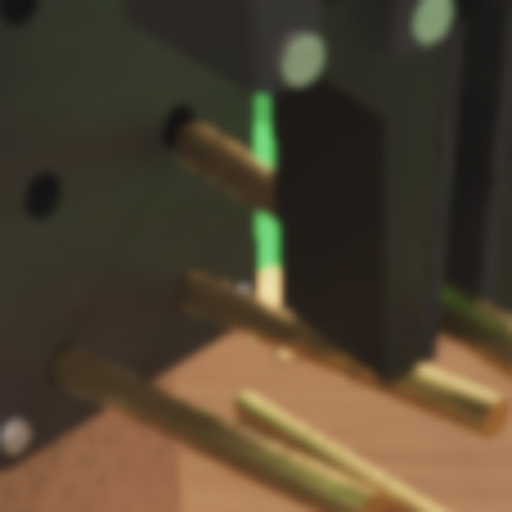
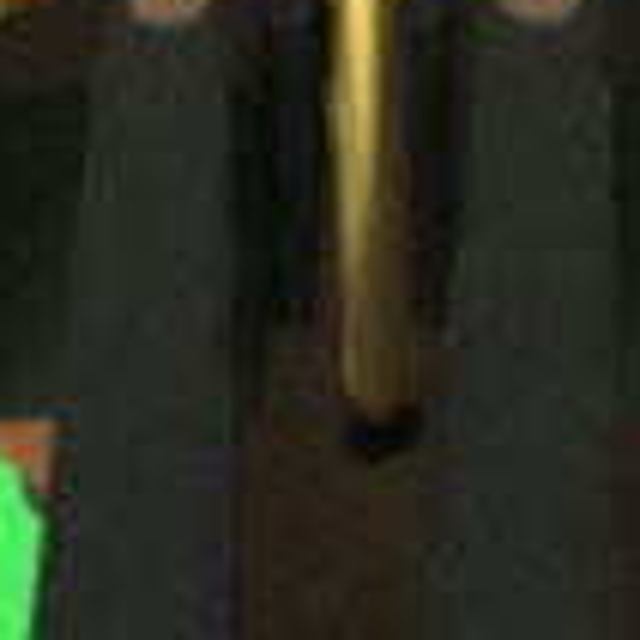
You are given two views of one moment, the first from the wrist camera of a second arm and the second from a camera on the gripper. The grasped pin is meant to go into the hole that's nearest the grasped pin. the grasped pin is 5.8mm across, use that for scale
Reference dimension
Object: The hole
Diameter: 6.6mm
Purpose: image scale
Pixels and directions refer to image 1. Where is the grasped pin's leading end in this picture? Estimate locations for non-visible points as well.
[181, 135]
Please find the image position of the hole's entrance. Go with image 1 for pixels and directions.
[179, 127]
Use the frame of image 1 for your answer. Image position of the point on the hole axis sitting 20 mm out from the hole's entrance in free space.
[287, 162]
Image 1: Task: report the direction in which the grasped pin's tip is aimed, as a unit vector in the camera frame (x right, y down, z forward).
[-0.50, -0.52, 0.69]
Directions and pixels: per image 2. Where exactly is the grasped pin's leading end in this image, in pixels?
[381, 410]
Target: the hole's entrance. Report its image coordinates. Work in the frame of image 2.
[382, 426]
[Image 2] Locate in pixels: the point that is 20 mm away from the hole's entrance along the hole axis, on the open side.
[316, 218]
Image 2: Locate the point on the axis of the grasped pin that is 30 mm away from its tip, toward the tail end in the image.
[376, 73]
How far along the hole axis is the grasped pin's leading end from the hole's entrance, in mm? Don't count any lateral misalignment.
0.4 mm
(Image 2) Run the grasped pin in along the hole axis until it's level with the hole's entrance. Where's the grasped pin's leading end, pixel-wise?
[382, 414]
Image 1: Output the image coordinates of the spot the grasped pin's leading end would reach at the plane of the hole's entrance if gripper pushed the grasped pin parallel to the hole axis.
[179, 135]
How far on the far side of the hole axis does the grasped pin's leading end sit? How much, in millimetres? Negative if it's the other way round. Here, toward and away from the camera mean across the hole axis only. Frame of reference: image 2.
1.1
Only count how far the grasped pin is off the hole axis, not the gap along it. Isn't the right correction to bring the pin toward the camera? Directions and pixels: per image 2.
Yes
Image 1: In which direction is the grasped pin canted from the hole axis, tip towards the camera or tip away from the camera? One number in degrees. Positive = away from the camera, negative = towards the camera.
11
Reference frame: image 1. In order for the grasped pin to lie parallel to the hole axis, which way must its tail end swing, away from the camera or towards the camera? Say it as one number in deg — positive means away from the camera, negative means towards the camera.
11
